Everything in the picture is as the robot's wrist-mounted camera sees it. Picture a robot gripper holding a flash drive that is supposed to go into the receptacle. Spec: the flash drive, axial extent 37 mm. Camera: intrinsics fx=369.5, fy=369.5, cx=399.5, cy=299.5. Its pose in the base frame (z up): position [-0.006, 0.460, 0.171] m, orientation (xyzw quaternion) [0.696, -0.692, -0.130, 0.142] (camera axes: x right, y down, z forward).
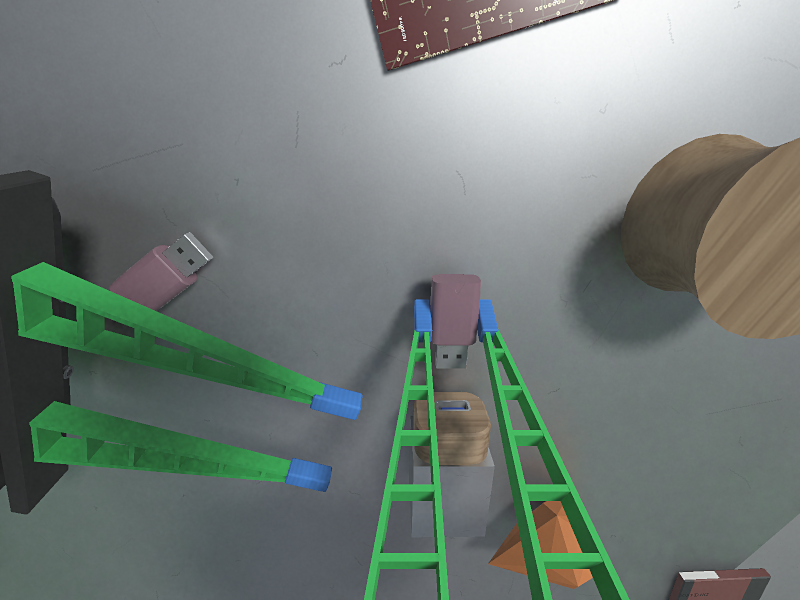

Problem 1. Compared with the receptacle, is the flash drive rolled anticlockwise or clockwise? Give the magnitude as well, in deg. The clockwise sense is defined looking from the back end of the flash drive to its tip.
1° clockwise
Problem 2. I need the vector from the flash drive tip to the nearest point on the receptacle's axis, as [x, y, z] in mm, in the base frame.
[0.0, -2.6, -2.6]
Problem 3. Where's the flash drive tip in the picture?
[450, 365]
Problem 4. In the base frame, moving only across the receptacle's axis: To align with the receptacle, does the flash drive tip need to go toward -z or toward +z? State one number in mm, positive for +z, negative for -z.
-2.6
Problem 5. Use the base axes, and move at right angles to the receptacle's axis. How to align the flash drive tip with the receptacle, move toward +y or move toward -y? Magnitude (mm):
2.6 mm -y
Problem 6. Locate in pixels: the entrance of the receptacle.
[452, 405]
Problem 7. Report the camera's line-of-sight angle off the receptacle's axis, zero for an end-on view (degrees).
52
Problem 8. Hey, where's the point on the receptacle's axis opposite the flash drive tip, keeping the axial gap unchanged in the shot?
[456, 362]
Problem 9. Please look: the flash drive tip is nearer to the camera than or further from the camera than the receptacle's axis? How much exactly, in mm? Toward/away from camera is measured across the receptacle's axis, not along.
3.0 mm nearer
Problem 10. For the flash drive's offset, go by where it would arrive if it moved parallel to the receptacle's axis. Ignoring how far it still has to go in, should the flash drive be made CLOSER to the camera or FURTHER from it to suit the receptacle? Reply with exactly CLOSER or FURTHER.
FURTHER
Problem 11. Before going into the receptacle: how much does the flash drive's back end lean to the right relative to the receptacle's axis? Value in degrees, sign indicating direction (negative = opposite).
0
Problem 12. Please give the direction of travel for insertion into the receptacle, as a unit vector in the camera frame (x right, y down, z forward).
[-0.01, 0.93, 0.38]
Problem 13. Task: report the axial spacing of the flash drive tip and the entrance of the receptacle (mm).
21.5
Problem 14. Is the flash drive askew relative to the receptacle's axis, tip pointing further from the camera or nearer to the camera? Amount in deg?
0°
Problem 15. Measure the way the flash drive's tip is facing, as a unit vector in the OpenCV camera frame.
[0.00, 0.92, 0.38]
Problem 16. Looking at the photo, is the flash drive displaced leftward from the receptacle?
Yes
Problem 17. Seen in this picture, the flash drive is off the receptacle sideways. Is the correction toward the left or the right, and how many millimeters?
Toward the right, 2.1 mm
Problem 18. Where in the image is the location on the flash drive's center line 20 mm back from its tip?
[453, 320]
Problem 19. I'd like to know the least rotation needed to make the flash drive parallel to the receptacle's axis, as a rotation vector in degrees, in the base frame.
[0, 0, 0]
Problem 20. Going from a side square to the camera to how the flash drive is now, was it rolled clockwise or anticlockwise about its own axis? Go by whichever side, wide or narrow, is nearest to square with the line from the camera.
Anticlockwise
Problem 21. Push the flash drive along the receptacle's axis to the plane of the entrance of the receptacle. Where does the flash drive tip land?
[447, 409]
